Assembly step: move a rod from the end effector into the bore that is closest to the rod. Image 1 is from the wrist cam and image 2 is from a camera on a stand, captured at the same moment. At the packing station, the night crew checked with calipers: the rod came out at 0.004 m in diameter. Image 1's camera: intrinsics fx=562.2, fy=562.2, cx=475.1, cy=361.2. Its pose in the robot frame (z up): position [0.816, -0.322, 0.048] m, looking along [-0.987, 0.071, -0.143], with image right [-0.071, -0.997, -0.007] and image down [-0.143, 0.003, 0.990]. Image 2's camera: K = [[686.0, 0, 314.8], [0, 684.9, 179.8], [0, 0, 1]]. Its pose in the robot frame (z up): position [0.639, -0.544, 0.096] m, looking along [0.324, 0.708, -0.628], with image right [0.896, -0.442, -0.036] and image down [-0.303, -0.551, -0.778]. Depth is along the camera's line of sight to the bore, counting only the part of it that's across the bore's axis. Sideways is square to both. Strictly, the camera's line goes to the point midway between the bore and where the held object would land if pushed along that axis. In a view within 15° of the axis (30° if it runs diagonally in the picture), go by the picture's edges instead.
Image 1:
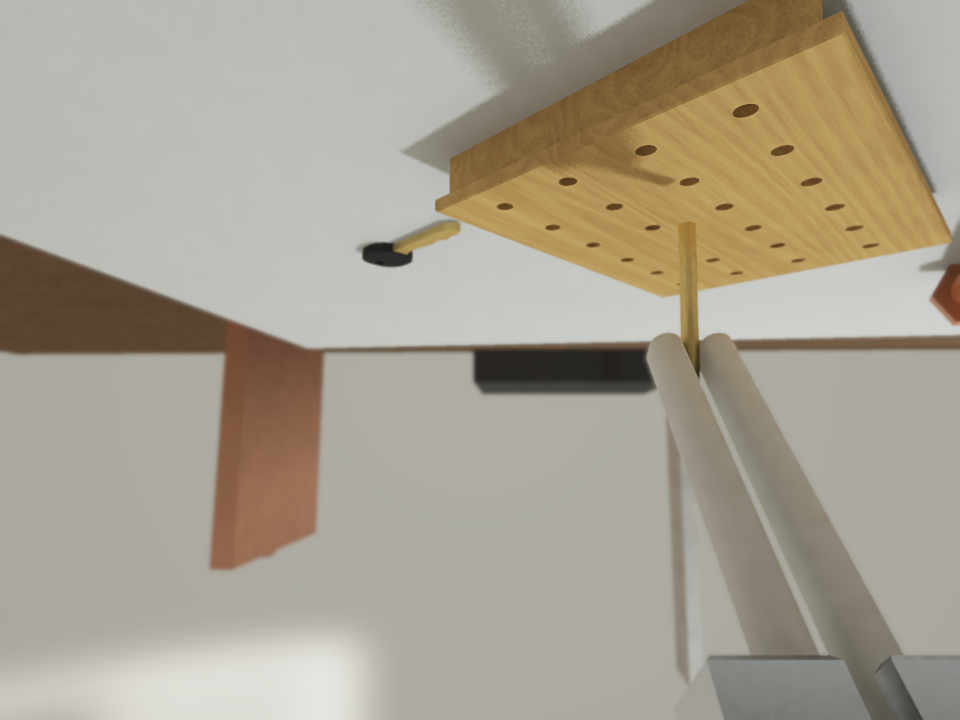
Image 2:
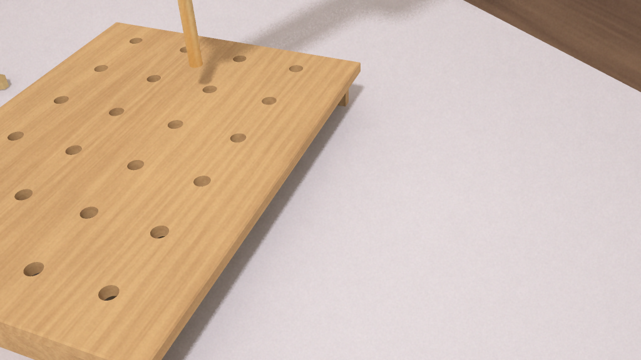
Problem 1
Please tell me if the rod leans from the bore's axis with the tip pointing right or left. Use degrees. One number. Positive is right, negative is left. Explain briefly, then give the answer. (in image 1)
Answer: Tip at (686, 224)
30 mm back along its center line: (690, 348)
If it were straight, that would be at (692, 348)
The difference has a component of 2.9 px left
At about 4.6 px/mm, that's 2.9 / 4.6 = 0.6 mm
Its rear end leans asin(0.6 / 30) = 1° that way, so its tip points right
So: 1
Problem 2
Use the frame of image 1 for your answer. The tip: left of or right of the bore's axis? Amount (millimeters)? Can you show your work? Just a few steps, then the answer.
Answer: Tip at (686, 224), bore at (689, 181)
Gap along the axis ≈ 9.5 mm
Pushed straight in, it lands at (685, 187)
Its miss has a component of 4.5 px left
Scale that way ≈ 4.5 px/mm
Offset = 4.5 / 4.5 = 1.0 mm
So: 1.0 mm left
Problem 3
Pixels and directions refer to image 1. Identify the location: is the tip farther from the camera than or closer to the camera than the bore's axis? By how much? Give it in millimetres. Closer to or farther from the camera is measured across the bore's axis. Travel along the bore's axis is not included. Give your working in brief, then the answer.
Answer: Image 1: tip at (686, 224), bore at (689, 181)
Image 2: tip at (196, 64), bore at (209, 89)
Let g be the gap along the axis, d the offset away from image 1's camera, and s the offset to the right in image 1
s ≈ -1.0 mm
In image 1 it looks 9.8 mm out along the axis: 0.91 g + 0.41 d = 9.8
In image 2 it looks -2.9 mm across the axis (right is positive): -0.84 d + 0.54 s = -2.9
Solving: g = 9.5 mm, d = 2.8 mm
So: 2.8 mm farther
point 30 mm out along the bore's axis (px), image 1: (695, 305)
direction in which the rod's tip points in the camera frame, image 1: [0.03, -0.99, 0.14]
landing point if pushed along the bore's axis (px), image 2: (200, 91)
